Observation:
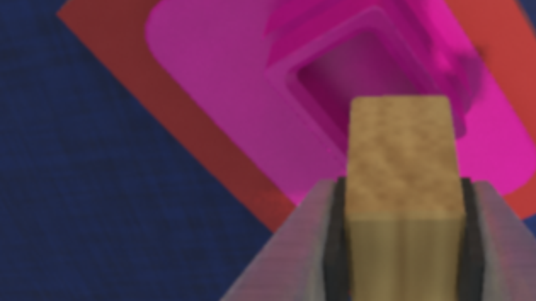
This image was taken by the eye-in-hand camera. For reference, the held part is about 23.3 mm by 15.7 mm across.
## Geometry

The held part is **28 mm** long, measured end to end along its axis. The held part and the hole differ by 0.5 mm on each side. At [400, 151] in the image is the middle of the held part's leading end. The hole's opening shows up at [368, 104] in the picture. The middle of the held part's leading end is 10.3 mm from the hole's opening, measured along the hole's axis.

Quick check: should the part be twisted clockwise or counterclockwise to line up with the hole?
counterclockwise
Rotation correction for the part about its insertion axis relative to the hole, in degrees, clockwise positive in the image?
-31
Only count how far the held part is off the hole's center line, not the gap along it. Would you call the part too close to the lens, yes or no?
No
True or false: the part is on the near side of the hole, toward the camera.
False
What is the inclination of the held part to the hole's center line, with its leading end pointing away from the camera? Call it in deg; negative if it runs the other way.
1
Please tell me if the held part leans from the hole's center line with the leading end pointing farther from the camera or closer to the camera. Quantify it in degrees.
farther, 1°
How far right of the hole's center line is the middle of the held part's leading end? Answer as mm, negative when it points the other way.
5.4
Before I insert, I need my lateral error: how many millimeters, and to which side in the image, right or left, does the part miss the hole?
5.4 mm, right
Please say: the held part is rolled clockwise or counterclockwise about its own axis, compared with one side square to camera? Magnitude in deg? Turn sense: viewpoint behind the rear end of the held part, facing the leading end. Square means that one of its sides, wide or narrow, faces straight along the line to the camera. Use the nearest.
clockwise, 1°
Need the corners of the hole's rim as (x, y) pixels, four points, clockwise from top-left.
[291, 78], [370, 32], [442, 129], [367, 167]
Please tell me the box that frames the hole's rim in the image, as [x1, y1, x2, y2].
[291, 32, 442, 167]
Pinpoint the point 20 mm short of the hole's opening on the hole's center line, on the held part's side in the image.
[368, 177]
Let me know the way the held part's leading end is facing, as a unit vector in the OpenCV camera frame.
[-0.04, -0.64, 0.77]
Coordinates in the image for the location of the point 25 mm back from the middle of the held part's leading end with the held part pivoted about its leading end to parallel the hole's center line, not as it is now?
[406, 260]
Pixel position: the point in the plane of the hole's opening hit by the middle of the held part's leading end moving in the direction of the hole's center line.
[398, 116]
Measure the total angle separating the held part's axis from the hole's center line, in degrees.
1°
